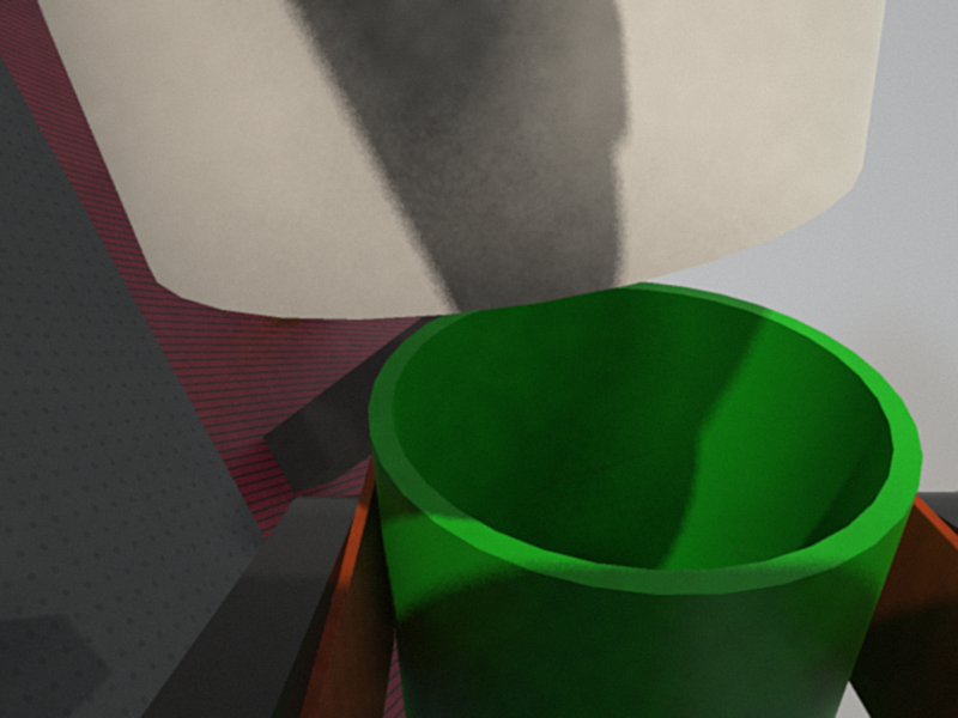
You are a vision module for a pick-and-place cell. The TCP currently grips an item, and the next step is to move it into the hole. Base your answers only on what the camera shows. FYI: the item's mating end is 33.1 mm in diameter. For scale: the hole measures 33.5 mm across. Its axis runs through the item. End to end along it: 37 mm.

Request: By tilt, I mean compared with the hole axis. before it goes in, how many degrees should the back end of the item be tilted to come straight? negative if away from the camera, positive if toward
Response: +3°
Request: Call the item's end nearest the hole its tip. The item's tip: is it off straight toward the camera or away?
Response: Toward, by 3°.
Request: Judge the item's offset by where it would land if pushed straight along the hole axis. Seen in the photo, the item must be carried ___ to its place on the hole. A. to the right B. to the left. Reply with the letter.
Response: A
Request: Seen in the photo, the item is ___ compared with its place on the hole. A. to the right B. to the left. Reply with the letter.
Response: B
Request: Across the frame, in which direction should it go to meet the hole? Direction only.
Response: right
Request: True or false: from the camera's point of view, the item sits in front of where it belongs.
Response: True
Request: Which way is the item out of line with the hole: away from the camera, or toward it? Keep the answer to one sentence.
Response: It is out of line toward the camera.
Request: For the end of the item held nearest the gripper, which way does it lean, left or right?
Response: left
